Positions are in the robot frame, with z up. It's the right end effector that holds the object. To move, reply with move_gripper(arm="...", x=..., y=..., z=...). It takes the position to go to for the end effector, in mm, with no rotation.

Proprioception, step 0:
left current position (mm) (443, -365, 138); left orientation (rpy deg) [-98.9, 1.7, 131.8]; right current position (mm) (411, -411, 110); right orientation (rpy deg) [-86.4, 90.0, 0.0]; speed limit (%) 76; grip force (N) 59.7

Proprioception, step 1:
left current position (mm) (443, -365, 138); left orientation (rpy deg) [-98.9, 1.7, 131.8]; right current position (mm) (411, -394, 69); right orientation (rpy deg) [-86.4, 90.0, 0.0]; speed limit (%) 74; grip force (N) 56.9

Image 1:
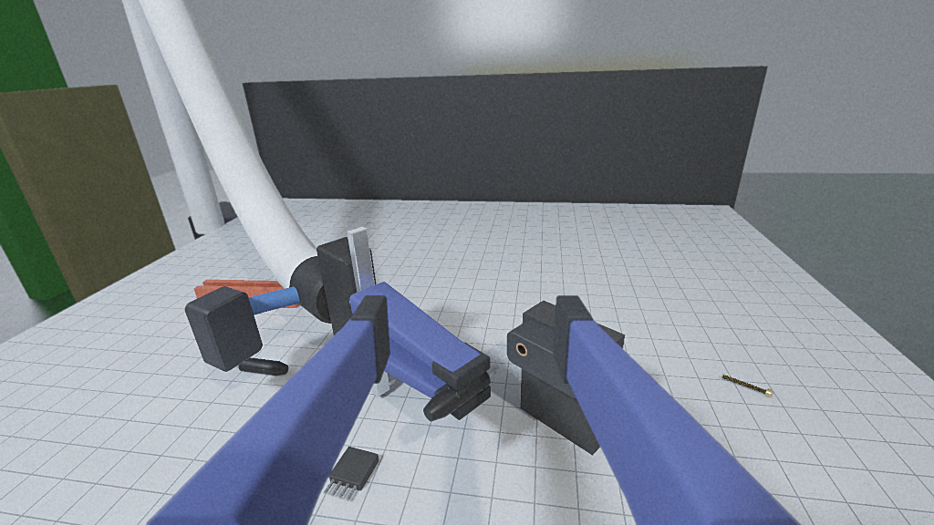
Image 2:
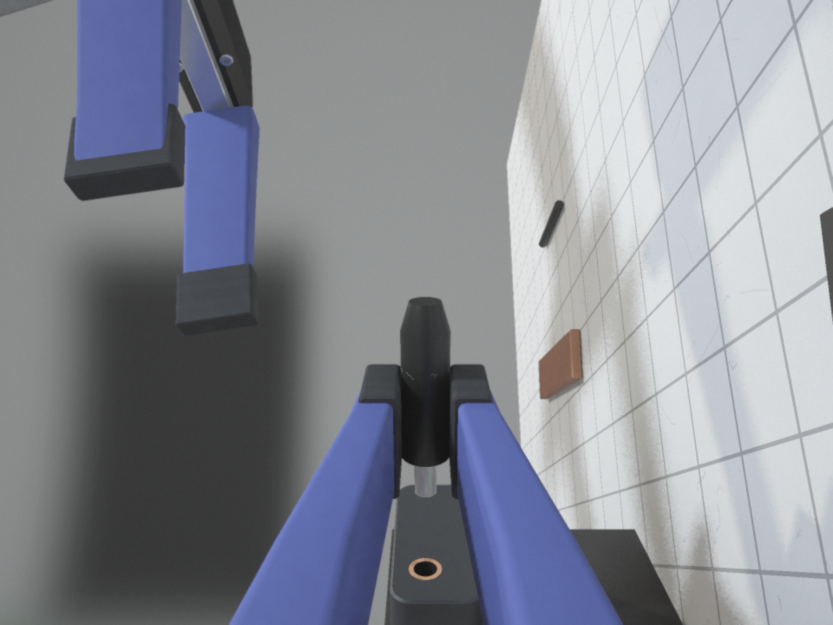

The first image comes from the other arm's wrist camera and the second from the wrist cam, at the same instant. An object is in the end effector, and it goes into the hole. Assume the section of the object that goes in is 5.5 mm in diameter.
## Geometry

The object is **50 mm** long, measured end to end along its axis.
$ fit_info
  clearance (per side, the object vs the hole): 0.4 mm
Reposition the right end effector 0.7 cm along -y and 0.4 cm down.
move_gripper(arm="right", x=411, y=-401, z=65)
